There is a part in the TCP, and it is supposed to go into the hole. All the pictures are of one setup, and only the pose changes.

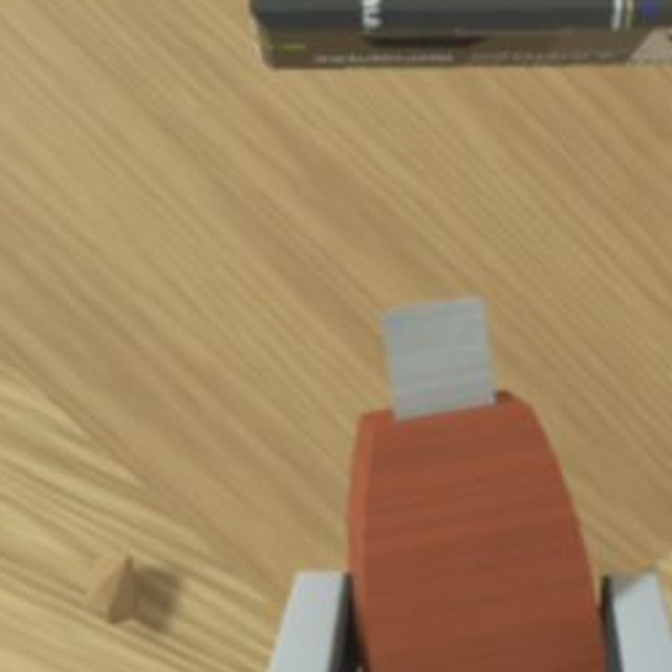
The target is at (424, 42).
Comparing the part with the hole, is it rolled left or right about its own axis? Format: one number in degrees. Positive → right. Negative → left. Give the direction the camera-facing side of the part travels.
5
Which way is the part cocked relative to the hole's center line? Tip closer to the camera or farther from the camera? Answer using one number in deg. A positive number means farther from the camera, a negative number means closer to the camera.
-11
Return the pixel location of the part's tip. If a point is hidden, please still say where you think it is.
(429, 302)
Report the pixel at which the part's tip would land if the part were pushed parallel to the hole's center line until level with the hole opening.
(418, 67)
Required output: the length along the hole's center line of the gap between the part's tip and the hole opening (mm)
25.3

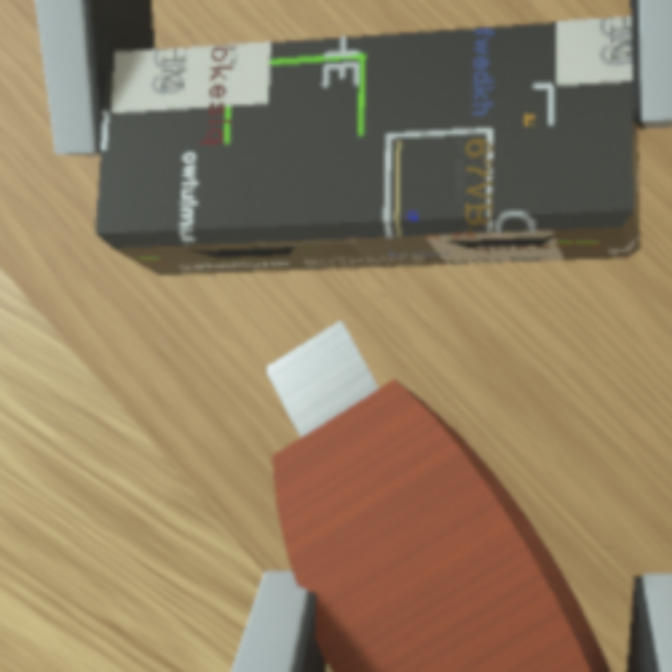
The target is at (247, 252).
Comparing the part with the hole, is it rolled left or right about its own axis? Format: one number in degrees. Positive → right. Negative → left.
-3
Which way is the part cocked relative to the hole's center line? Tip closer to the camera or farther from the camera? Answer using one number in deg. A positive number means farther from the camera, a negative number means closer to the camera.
17
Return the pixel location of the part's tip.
(307, 347)
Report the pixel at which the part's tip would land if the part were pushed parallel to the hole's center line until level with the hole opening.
(309, 263)
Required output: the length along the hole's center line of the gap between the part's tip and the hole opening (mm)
10.5

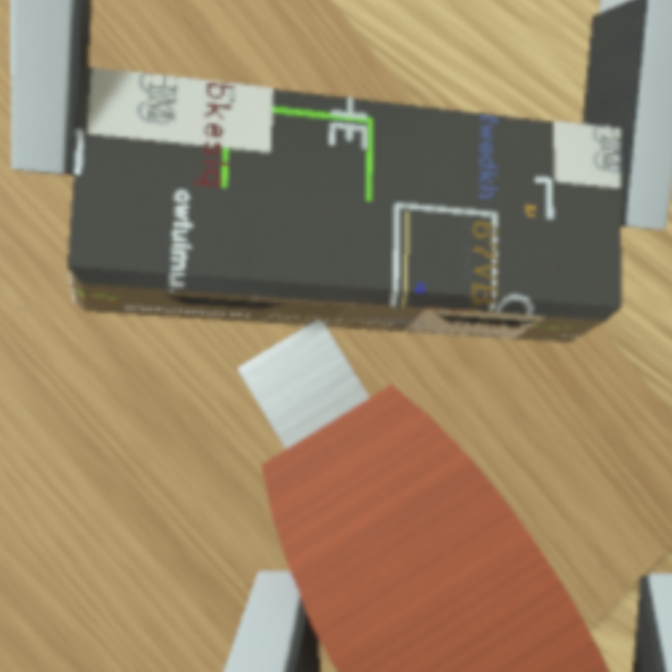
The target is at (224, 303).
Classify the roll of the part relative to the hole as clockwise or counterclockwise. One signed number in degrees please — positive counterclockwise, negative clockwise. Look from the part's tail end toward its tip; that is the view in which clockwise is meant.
16
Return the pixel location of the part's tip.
(280, 345)
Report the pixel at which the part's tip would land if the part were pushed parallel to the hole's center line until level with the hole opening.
(282, 311)
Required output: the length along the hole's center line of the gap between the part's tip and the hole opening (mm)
4.1

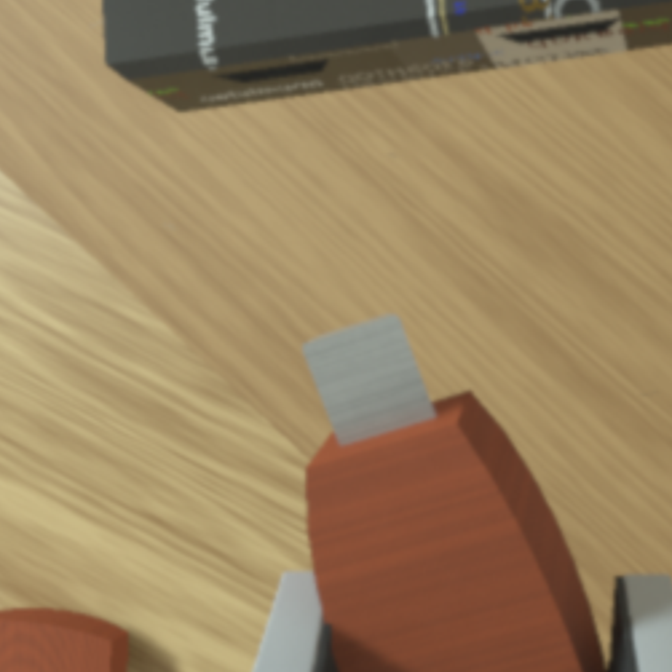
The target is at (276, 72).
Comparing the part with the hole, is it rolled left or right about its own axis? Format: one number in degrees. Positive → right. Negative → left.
0
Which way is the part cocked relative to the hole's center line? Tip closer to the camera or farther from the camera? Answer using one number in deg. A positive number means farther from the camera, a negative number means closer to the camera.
-16
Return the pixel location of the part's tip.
(351, 326)
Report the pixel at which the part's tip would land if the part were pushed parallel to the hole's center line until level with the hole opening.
(332, 63)
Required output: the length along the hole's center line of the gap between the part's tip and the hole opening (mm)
28.3

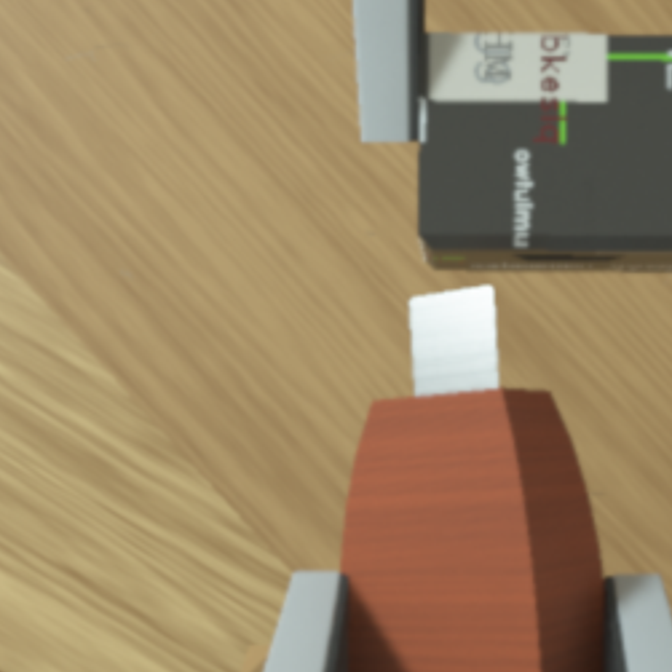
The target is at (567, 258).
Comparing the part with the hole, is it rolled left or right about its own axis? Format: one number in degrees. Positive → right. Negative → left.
-31
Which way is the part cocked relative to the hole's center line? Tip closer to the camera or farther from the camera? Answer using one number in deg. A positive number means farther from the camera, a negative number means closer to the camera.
0
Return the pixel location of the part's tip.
(455, 293)
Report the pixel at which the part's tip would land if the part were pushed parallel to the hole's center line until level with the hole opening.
(456, 260)
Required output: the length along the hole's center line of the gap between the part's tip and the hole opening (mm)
3.9
